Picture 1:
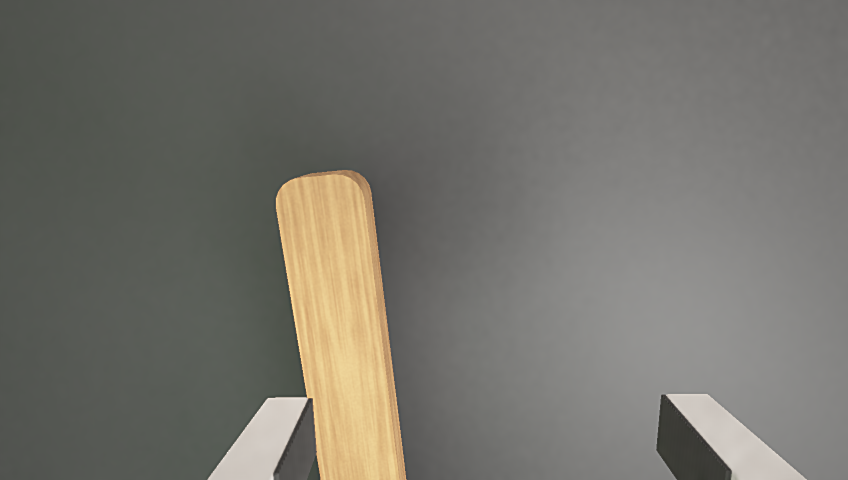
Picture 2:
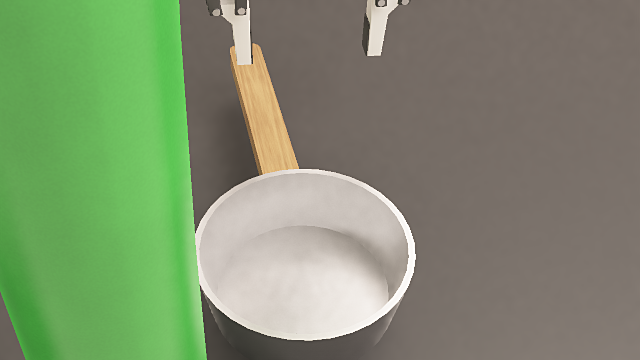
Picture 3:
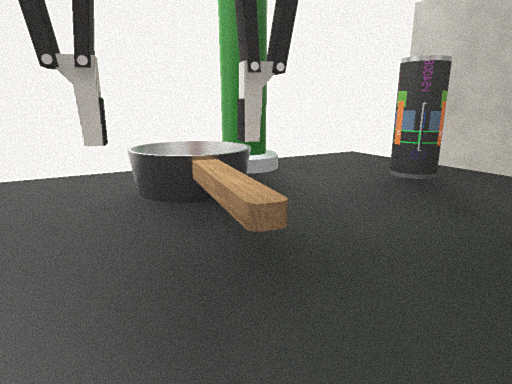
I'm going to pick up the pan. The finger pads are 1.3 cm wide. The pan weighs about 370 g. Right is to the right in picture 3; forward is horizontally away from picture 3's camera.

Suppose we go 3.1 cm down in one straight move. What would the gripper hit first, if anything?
The pan
